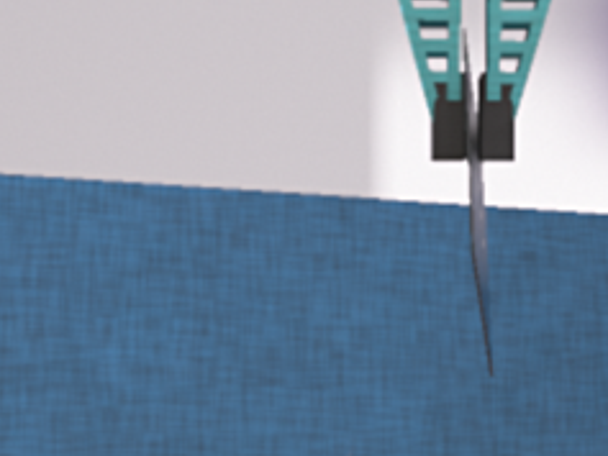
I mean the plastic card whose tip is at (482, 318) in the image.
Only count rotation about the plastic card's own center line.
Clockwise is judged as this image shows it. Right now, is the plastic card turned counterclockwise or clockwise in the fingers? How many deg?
Counterclockwise, 8°
